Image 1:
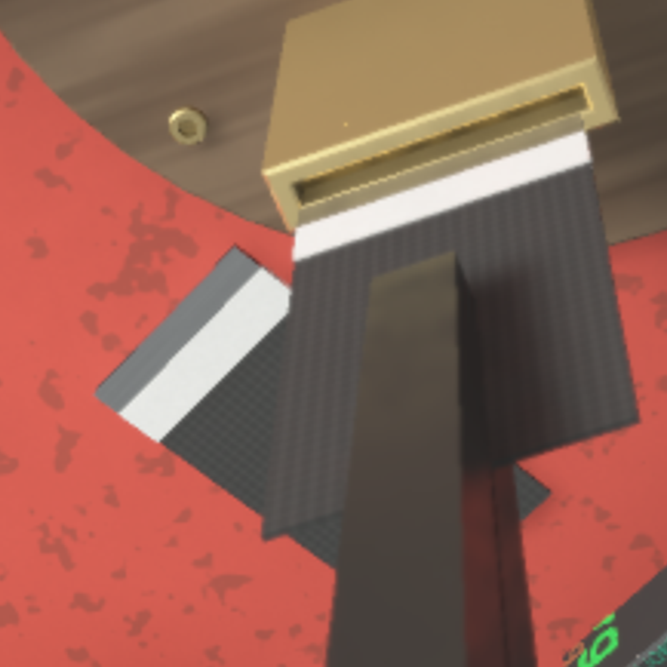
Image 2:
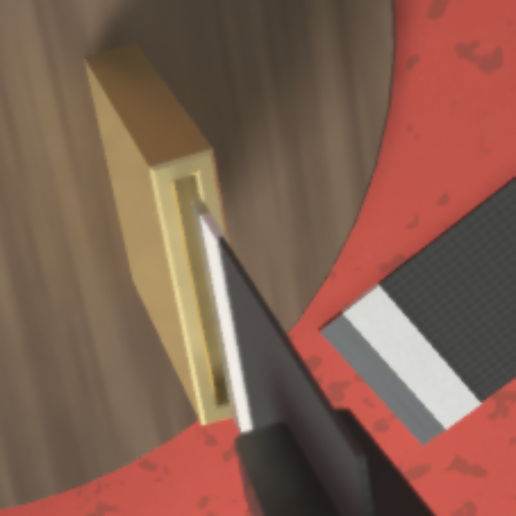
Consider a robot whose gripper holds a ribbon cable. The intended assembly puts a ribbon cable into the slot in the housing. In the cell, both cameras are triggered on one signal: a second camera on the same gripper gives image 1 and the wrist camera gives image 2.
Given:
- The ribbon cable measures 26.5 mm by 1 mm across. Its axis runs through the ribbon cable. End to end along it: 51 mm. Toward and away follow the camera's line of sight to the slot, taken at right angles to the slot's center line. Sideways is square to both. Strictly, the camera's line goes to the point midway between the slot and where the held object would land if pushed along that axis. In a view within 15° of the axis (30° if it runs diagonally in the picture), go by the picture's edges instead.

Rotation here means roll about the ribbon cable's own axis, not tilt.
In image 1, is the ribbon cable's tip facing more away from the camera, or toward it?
Away
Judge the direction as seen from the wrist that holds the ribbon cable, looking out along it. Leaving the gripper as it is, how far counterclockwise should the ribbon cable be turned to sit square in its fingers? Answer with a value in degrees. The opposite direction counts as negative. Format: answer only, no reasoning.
0
